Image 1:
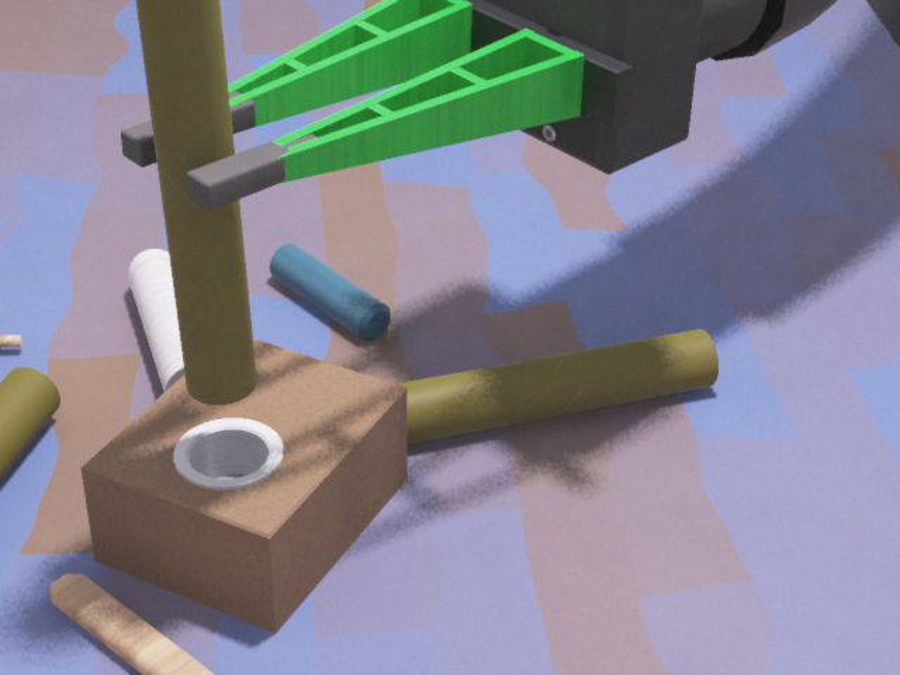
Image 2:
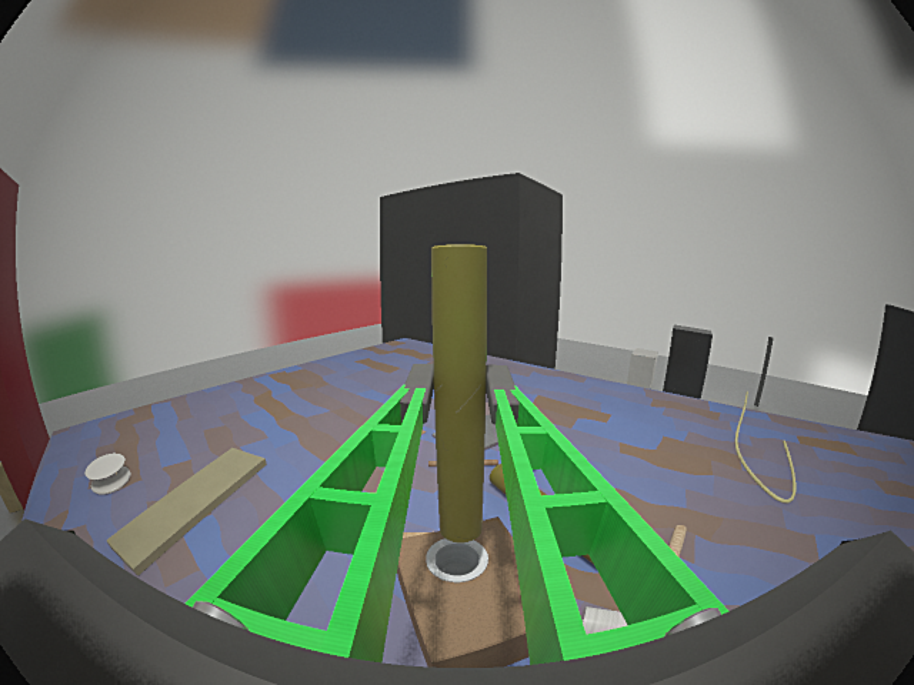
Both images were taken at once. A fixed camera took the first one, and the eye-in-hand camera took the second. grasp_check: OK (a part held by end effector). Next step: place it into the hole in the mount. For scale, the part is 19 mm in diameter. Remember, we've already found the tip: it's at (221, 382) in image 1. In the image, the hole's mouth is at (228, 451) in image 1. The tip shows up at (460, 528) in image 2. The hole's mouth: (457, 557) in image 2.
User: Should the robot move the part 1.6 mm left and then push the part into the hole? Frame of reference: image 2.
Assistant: No. Swing the part's tail end 2° closer to the camera, pivoting on its tip. Then make that move, and slide it straight in.
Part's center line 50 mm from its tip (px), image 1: (204, 226)
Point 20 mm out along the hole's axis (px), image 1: (223, 393)
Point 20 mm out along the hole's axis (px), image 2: (457, 530)
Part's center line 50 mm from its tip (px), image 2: (460, 431)
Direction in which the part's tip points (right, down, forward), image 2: [0.00, 0.98, 0.21]
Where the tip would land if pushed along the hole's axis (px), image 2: (460, 559)
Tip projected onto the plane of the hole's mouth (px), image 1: (227, 447)
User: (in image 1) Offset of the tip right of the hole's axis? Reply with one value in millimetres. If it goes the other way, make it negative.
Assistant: -0.3
